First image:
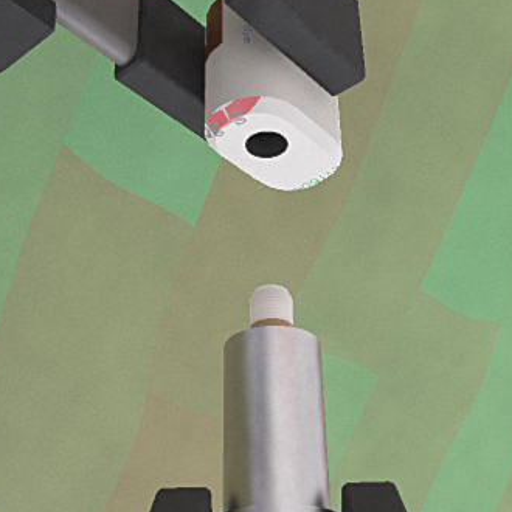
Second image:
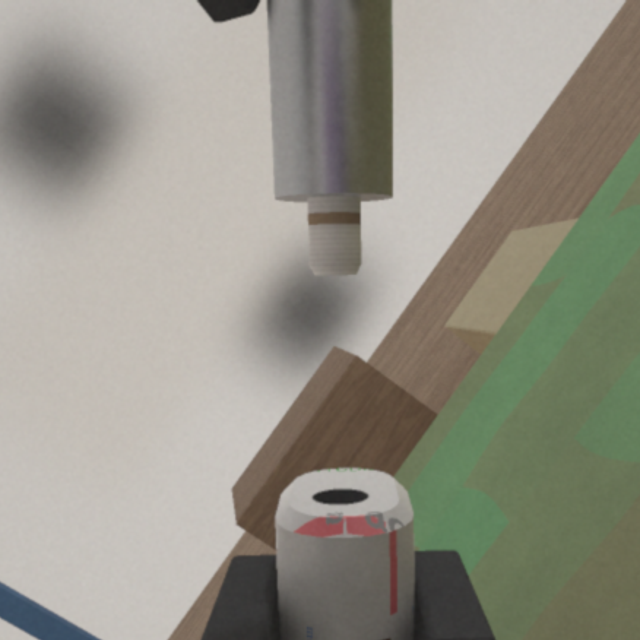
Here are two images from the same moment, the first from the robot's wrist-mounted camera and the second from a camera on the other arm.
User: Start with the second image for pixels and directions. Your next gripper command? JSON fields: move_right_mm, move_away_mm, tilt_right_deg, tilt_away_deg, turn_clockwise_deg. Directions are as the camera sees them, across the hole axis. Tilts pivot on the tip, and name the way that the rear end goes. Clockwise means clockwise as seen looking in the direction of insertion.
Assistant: {"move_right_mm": 0.0, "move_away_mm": 0.0, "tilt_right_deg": 0, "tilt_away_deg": 0, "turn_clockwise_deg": 0}
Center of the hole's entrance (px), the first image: (266,144)
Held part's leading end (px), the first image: (270,292)
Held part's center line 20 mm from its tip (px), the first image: (274,415)
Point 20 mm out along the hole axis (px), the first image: (269,246)
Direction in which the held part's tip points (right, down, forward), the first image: [-0.03, -0.90, 0.44]
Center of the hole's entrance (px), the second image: (340,496)
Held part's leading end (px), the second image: (335,275)
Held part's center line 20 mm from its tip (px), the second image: (332,105)
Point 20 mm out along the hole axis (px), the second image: (337,341)
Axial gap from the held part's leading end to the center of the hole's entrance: 28 mm
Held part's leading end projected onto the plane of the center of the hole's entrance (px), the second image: (340,496)
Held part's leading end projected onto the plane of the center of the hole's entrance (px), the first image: (266,144)
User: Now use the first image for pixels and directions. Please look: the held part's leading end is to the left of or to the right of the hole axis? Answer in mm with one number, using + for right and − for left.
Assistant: 0
